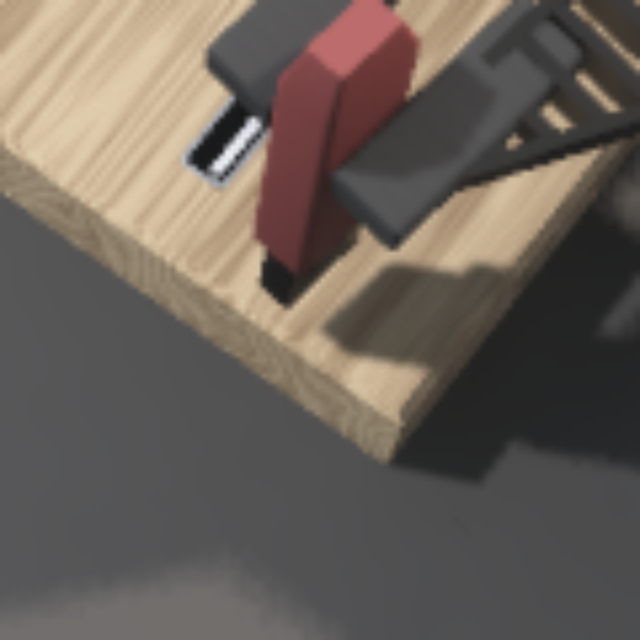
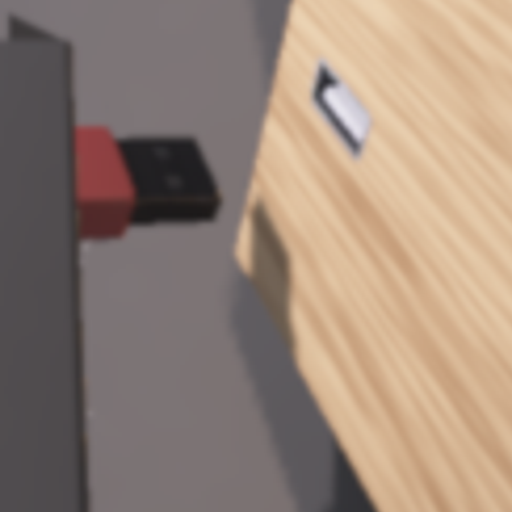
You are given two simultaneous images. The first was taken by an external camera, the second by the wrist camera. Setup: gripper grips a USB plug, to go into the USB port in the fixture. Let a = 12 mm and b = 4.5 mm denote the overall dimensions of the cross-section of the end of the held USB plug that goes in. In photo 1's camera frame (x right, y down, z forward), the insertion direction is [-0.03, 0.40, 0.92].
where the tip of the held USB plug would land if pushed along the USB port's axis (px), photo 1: x=299, y=294
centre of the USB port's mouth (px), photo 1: x=234, y=133
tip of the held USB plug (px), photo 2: x=205, y=178
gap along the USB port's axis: 8.9 mm
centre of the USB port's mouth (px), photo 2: x=339, y=108
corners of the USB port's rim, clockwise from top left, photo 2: x=321, y=60, x=369, y=119, x=357, y=158, x=311, y=98
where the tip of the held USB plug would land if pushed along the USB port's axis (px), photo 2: x=270, y=173
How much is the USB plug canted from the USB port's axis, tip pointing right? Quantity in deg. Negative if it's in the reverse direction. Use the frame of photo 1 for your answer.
+2
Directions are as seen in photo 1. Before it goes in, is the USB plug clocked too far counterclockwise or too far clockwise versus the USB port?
clockwise
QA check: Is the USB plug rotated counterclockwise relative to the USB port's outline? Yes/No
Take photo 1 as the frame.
No
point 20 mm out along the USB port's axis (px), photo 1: x=253, y=56
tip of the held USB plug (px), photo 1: x=308, y=263
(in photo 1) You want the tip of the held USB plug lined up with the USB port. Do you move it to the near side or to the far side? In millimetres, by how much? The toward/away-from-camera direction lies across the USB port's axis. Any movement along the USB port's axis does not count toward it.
17.5 mm to the far side
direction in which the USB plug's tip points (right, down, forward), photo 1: [0.01, 0.42, 0.91]
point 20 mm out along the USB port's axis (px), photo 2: x=172, y=117
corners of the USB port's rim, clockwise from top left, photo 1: x=248, y=82, x=284, y=107, x=220, y=185, x=184, y=160
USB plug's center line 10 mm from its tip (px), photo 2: x=131, y=181
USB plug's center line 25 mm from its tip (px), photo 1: x=329, y=163
